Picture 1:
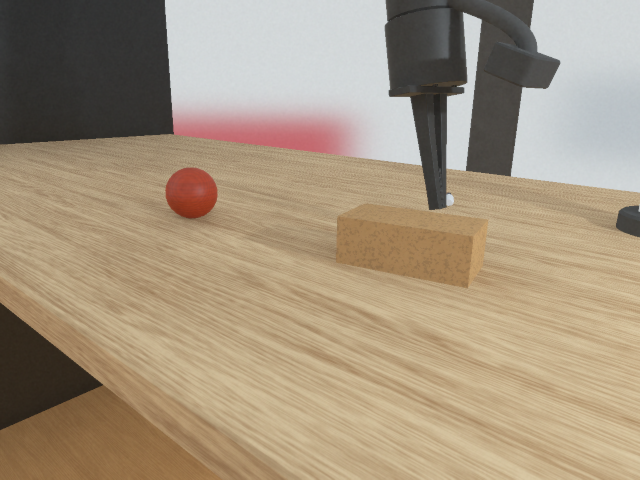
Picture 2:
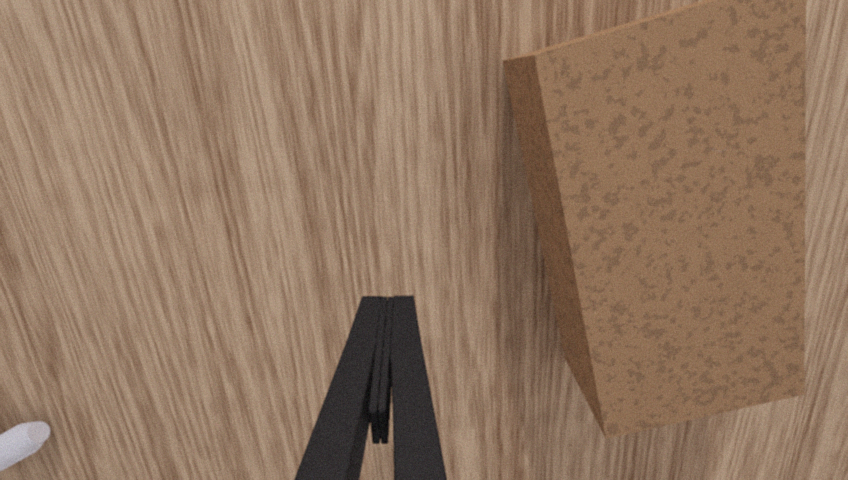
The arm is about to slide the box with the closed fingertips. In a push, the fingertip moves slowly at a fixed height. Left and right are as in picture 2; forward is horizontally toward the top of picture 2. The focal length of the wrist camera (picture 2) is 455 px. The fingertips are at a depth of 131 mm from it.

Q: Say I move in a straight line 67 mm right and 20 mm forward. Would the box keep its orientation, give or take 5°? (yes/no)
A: yes
